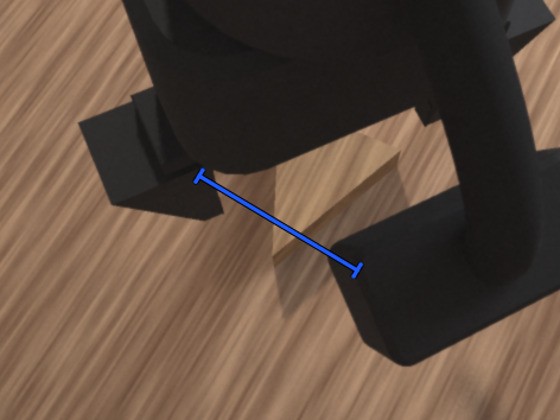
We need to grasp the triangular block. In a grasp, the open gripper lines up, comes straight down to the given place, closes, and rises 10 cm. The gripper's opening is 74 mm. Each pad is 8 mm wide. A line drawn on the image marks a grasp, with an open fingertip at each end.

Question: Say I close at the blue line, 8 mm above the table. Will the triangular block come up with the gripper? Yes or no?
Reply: Yes
